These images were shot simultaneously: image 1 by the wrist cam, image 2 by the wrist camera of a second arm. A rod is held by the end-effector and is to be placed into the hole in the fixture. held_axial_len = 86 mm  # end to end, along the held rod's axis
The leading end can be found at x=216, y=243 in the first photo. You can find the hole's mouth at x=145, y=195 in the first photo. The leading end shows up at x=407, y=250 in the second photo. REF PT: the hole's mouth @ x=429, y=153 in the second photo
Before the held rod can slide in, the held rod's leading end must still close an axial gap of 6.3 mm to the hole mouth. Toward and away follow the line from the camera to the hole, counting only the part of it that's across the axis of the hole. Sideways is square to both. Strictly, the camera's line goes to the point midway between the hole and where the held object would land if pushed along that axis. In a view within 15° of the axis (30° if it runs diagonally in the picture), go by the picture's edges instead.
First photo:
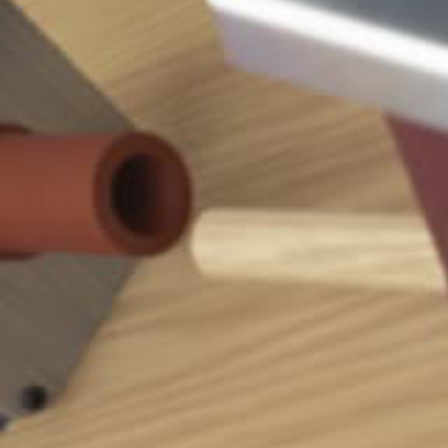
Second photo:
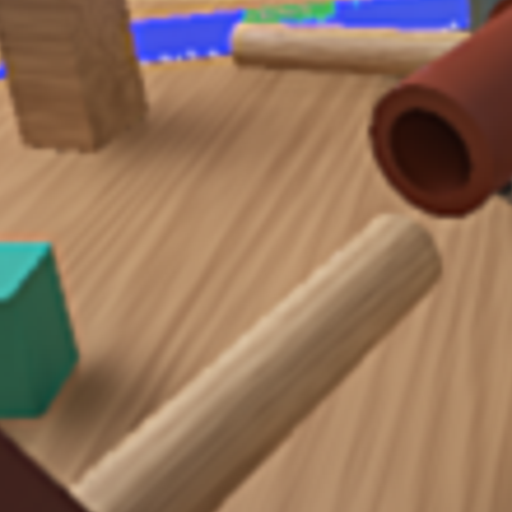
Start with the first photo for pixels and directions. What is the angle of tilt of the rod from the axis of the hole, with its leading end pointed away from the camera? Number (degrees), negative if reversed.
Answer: -1
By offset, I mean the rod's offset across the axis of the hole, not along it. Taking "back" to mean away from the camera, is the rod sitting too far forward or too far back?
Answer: too far back
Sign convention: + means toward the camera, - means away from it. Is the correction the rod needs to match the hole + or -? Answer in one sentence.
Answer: The correction is +.
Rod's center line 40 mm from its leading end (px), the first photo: x=415, y=251
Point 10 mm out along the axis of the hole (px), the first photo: x=189, y=195
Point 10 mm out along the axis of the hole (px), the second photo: x=385, y=187
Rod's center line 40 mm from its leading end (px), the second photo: x=199, y=448
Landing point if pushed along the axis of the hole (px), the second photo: x=433, y=227
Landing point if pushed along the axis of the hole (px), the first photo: x=189, y=241
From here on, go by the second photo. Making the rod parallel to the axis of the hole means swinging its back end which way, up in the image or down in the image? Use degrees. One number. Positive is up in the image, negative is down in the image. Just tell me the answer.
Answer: 1
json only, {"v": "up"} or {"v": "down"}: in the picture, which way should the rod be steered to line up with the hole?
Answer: {"v": "up"}
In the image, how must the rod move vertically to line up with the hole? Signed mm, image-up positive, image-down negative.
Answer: +8.0 mm
